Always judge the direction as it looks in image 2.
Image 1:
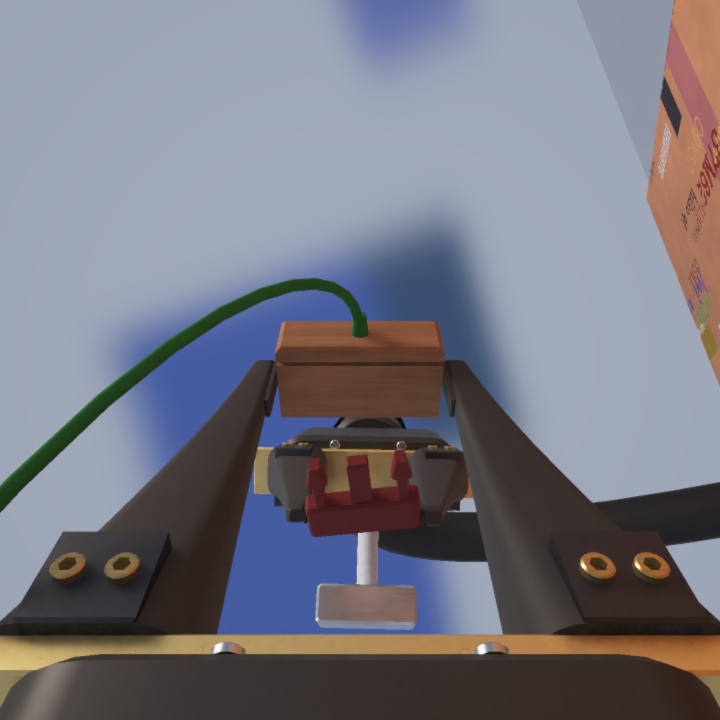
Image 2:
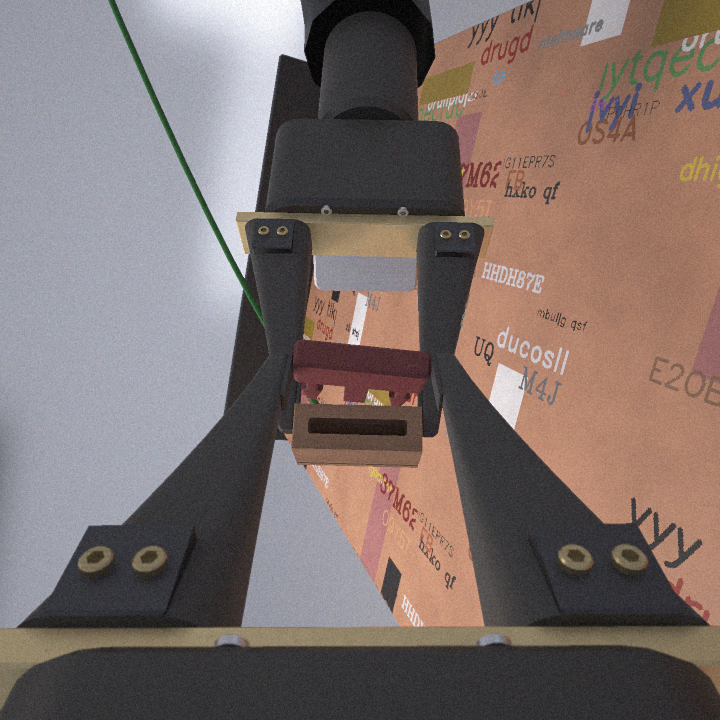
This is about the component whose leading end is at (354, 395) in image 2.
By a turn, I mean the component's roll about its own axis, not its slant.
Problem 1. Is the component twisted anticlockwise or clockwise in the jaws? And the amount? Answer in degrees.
clockwise, 4°

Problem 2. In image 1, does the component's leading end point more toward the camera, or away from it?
toward
